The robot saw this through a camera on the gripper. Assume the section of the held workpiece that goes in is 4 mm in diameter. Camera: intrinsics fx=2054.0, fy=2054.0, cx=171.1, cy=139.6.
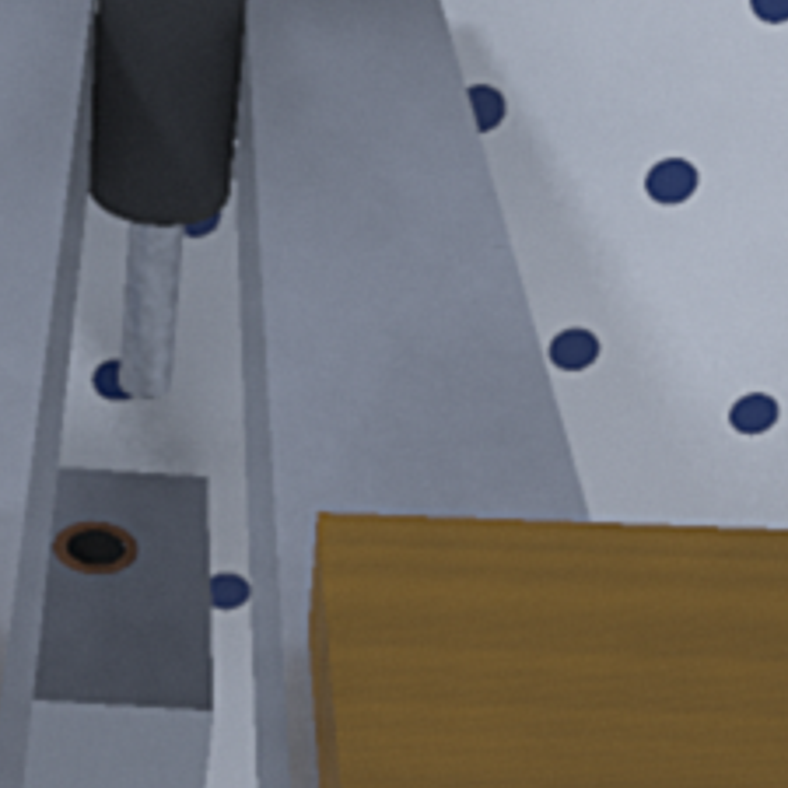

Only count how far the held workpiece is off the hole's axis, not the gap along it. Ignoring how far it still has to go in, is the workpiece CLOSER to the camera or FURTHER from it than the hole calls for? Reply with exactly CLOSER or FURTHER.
FURTHER

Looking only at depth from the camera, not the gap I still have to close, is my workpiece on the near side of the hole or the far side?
It's on the far side.

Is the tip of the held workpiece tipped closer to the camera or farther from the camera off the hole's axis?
farther

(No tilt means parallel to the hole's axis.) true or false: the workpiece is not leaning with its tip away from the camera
false
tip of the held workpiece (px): (145, 388)
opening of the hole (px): (95, 547)
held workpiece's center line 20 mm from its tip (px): (160, 164)
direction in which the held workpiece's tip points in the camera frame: [-0.06, 0.86, 0.50]
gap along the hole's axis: 13.7 mm
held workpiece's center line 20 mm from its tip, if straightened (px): (164, 155)
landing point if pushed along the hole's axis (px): (132, 533)
